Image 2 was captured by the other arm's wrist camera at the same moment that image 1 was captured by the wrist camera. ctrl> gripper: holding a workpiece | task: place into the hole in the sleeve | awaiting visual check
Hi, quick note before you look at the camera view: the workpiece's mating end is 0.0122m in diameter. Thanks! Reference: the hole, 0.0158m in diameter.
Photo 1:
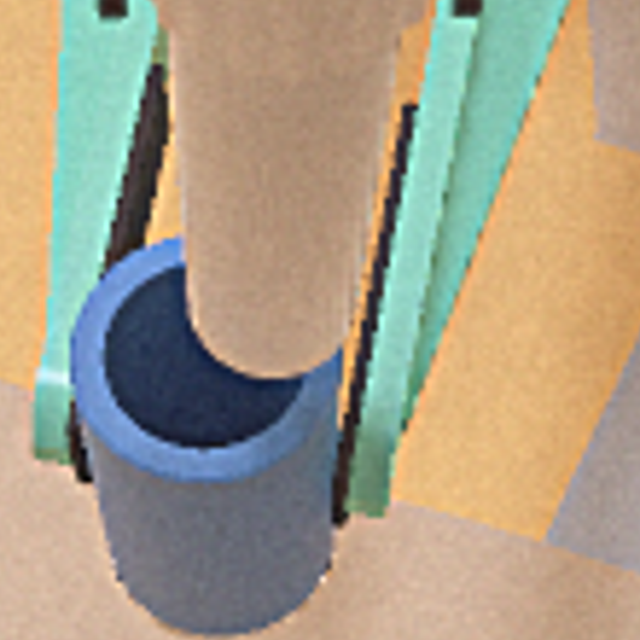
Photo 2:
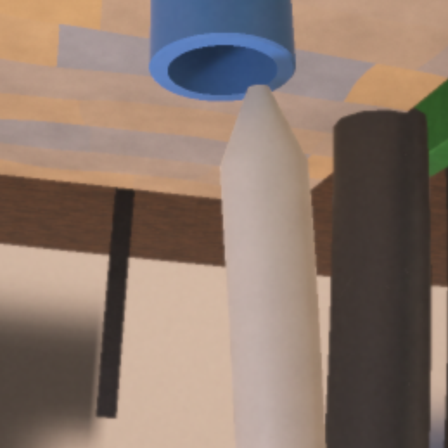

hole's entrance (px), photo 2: (222, 71)
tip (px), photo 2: (258, 88)
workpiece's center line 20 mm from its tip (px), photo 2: (268, 229)
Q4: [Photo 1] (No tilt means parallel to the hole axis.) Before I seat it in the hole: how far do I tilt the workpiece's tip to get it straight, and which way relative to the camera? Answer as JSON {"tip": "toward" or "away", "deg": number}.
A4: {"tip": "toward", "deg": 9}
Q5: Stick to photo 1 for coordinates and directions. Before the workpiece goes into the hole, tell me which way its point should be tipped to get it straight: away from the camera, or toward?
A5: Toward
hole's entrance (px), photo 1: (205, 354)
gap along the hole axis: 3.1 mm
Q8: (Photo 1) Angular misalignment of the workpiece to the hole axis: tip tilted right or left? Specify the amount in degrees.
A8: 1 degree left
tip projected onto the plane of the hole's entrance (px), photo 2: (257, 68)
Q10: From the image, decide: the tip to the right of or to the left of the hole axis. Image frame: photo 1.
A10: right
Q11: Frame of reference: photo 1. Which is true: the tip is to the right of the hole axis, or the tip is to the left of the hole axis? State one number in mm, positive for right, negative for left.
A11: 5.1
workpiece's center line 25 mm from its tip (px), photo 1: (275, 238)
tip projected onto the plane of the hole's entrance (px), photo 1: (271, 351)
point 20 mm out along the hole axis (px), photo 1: (195, 242)
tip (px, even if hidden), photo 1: (270, 335)
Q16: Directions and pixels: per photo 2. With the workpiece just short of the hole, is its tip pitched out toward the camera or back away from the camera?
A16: Out toward the camera
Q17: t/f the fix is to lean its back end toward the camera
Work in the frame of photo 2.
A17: true
